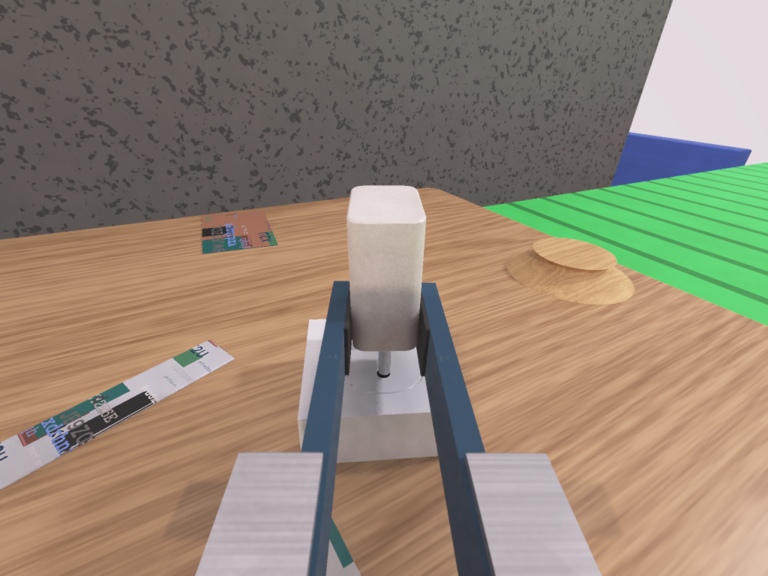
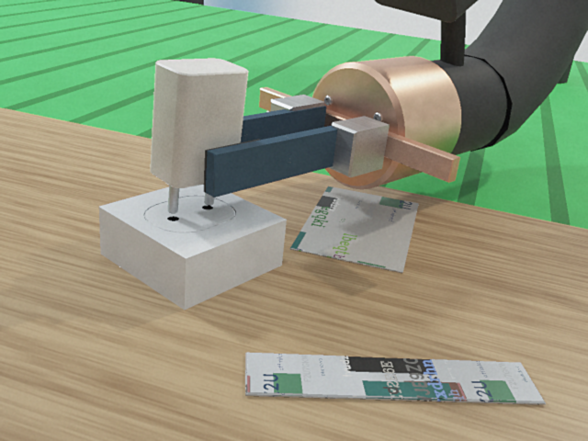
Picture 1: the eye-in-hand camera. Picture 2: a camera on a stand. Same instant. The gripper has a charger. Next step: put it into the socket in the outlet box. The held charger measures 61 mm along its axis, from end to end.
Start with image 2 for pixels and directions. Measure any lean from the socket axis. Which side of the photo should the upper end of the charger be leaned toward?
The left.
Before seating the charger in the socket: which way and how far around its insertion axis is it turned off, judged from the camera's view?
clockwise 5°
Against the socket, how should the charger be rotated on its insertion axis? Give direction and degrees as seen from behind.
Anticlockwise 5°
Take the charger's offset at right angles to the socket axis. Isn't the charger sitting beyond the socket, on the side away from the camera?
Yes
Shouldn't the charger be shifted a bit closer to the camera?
Yes
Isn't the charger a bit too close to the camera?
No
